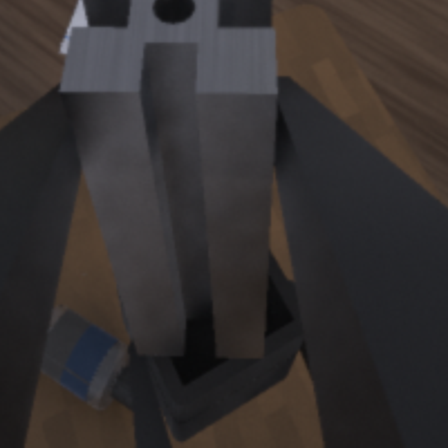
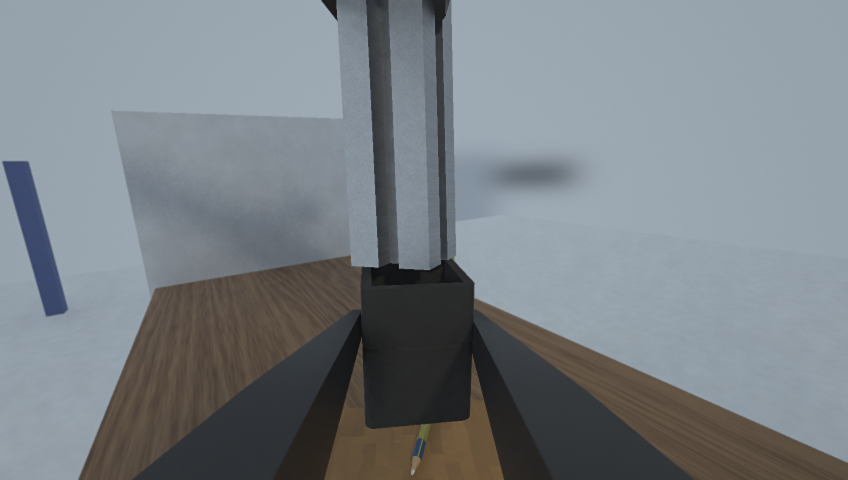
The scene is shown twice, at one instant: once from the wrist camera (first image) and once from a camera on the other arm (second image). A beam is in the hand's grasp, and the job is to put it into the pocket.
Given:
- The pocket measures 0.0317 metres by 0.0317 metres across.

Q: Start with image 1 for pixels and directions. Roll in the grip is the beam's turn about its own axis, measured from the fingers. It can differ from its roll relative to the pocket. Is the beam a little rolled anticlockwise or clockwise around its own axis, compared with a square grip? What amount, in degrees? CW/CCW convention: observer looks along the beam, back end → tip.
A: clockwise, 3°
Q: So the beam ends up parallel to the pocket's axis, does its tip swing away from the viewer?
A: yes
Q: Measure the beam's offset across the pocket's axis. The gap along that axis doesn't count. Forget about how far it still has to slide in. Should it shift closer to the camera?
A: No
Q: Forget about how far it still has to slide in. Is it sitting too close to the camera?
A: Yes
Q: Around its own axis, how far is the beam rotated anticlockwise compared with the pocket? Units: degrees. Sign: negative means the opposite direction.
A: -30
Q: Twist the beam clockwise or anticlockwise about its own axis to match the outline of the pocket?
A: anticlockwise
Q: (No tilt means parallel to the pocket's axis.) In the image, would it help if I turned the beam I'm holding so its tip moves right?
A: No
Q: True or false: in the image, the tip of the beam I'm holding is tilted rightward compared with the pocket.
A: True
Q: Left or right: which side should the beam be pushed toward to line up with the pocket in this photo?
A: right
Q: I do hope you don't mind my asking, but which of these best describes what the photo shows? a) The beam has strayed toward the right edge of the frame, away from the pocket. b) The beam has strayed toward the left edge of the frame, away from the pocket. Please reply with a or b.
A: b
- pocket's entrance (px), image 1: (209, 291)
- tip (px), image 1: (202, 291)
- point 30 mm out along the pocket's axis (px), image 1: (213, 251)
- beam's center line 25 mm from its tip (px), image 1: (198, 250)
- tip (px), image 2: (406, 260)
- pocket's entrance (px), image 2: (412, 271)
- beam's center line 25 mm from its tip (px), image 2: (404, 194)
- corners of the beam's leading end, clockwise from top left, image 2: (351, 266), (389, 253), (456, 255), (429, 270)
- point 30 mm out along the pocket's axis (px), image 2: (412, 192)
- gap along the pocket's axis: 4.4 mm
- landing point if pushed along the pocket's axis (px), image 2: (406, 271)
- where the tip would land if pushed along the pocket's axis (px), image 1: (202, 296)
